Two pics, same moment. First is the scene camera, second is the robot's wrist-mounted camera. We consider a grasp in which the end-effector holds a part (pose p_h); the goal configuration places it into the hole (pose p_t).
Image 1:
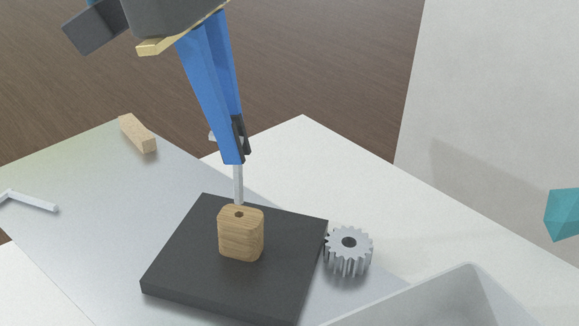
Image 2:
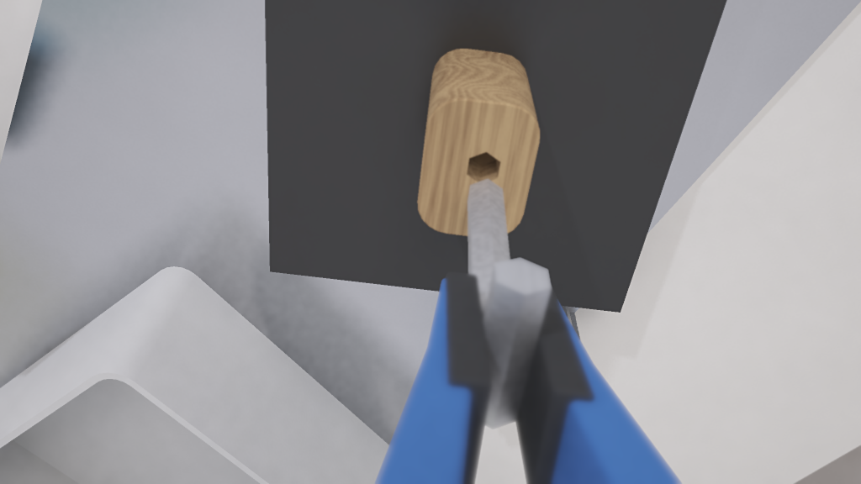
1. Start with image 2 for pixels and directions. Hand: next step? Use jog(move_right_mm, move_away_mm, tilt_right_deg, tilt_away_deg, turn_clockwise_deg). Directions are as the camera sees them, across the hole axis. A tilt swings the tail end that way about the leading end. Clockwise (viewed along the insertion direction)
jog(0.0, 0.0, 0, 0, 0)

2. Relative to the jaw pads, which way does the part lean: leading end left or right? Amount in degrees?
Left, 0.2°
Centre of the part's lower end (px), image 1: (238, 202)
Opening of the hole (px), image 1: (239, 214)
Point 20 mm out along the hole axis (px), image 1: (238, 196)
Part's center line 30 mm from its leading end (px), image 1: (237, 173)
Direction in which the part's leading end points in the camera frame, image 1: [-0.04, 0.82, 0.58]
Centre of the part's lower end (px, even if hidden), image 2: (484, 194)
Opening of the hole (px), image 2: (483, 168)
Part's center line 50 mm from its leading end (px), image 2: (493, 337)
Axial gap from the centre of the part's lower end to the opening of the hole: 13 mm
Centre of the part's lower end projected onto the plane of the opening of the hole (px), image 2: (483, 168)
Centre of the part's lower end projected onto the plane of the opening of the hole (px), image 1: (239, 214)
